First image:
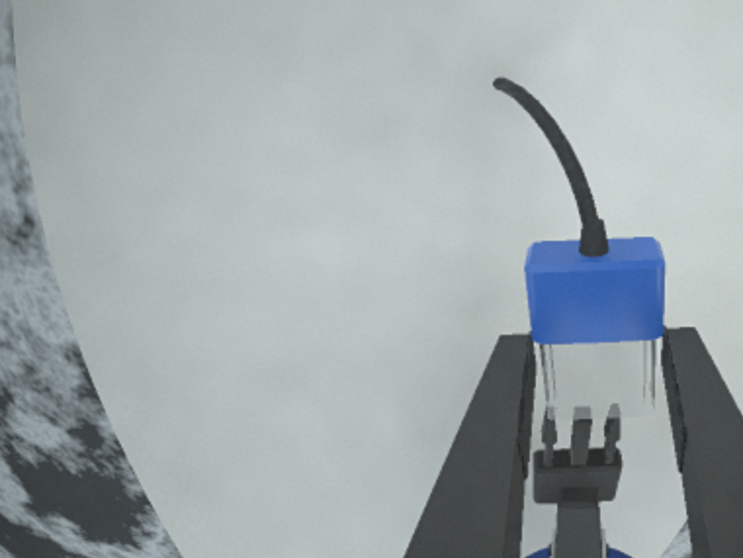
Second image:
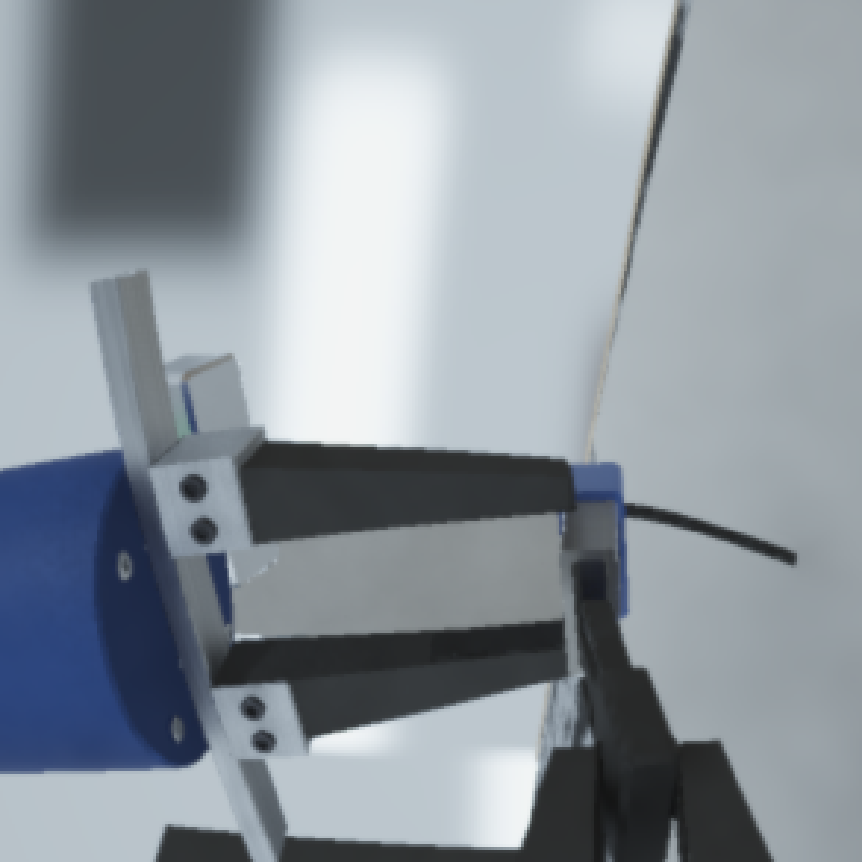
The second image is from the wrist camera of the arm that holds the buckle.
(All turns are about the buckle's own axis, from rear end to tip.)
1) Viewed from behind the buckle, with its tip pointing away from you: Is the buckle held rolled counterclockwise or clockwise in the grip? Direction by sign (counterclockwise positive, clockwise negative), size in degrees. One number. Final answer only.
-6.0
